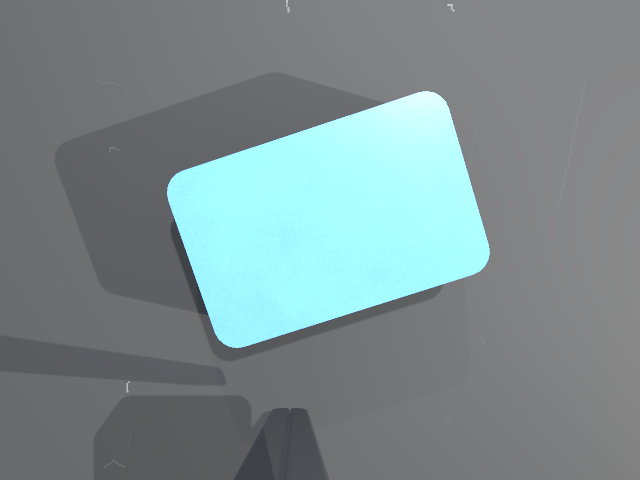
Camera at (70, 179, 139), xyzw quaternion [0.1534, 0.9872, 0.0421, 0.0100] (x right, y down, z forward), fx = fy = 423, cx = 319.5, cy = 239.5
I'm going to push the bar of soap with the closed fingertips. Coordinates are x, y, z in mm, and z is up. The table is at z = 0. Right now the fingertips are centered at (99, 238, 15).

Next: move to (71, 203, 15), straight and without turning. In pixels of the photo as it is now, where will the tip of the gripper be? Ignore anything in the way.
(341, 280)

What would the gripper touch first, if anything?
The bar of soap
